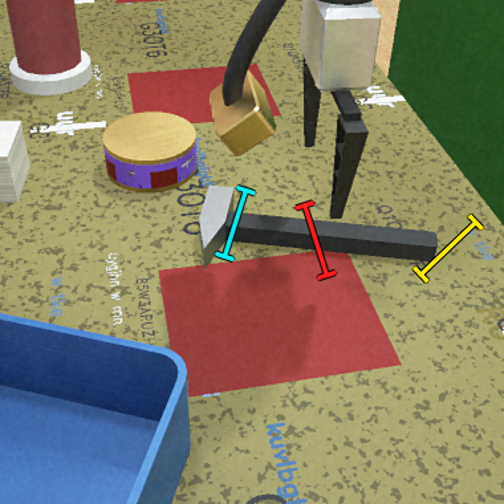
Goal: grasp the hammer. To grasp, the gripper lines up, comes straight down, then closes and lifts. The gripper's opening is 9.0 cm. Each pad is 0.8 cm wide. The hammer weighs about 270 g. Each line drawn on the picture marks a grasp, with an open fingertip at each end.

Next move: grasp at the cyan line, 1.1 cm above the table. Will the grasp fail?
No.
